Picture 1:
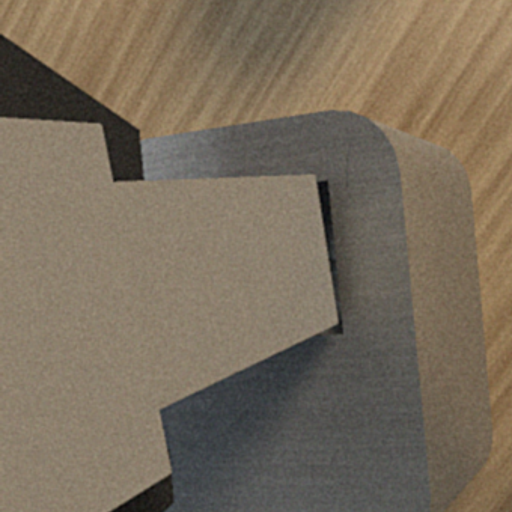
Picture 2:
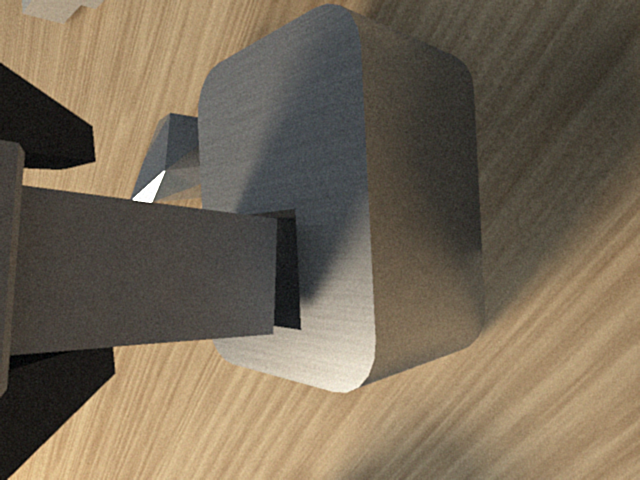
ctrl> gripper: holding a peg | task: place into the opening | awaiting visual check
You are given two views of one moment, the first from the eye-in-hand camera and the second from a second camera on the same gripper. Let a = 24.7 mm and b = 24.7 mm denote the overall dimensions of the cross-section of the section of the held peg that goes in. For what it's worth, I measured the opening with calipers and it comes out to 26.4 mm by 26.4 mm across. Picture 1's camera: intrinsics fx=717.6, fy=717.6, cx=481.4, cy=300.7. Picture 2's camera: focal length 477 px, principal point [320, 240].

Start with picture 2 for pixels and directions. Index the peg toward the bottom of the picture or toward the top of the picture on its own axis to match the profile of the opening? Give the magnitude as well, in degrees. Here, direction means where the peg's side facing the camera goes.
down, 0.4 degrees
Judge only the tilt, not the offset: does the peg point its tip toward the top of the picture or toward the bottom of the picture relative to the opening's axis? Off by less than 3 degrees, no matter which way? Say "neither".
down
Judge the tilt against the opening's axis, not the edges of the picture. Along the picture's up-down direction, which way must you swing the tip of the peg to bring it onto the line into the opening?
Upward
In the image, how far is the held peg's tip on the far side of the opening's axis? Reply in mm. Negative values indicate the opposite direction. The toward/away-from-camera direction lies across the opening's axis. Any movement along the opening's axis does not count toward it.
2
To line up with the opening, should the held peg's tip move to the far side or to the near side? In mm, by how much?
near side, 2 mm
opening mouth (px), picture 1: [268, 263]
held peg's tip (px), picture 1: [261, 257]
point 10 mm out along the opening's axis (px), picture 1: [234, 265]
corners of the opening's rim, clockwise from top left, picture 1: [195, 196], [328, 179], [343, 334], [212, 342]
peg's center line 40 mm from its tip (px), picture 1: [72, 300]
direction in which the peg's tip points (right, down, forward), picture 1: [0.26, -0.19, 0.95]
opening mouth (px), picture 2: [261, 268]
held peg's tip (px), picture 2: [242, 275]
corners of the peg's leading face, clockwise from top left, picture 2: [216, 226], [277, 218], [273, 334], [212, 324]
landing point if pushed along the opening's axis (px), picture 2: [258, 273]
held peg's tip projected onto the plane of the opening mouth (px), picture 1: [275, 256]
